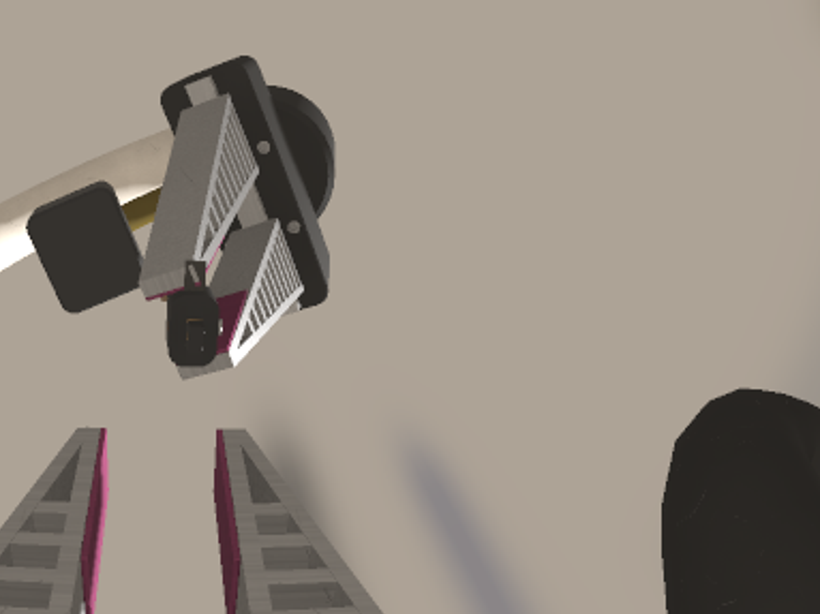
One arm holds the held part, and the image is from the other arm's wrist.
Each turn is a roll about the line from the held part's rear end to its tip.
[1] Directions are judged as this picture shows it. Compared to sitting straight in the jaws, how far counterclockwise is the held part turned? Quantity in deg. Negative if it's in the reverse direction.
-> -25
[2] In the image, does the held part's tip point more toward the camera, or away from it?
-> Toward
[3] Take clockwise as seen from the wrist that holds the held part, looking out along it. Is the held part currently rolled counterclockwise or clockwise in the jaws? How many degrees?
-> Counterclockwise, 25°
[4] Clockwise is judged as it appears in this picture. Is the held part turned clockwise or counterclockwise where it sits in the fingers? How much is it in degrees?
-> Clockwise, 25°
